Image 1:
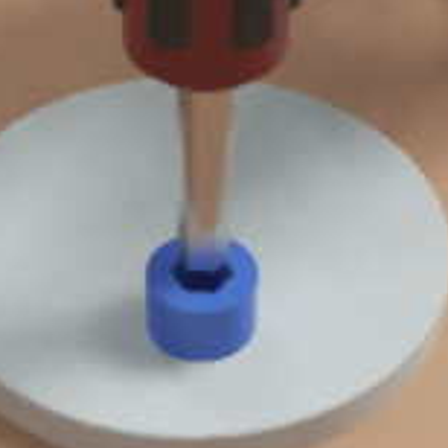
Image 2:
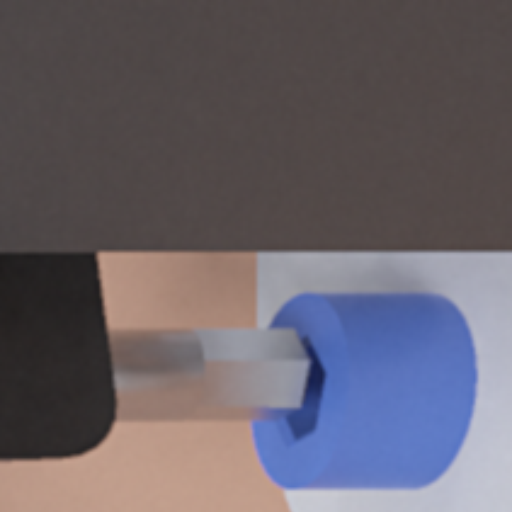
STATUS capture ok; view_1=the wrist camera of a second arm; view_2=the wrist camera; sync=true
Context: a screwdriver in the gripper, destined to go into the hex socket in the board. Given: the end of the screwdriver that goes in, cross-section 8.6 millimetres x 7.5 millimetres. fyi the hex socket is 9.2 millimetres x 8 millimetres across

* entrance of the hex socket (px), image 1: (202, 271)
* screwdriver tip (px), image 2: (291, 375)
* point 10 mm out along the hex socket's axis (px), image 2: (190, 392)
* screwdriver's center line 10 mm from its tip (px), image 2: (183, 375)
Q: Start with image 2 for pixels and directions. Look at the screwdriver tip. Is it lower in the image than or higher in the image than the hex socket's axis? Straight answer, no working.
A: higher
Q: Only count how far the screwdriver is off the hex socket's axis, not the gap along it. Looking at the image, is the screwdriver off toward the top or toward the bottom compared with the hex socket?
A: It's off toward the top of the image.
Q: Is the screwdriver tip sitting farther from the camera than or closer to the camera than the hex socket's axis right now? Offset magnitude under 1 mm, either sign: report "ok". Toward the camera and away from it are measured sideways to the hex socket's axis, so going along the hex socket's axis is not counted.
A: closer
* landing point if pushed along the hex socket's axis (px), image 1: (203, 262)
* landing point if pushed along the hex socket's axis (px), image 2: (305, 375)
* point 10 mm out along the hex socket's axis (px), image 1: (202, 226)
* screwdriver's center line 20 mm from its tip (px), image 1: (204, 162)
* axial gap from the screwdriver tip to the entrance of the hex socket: 1 mm
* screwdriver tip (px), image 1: (203, 256)
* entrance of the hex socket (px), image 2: (296, 392)
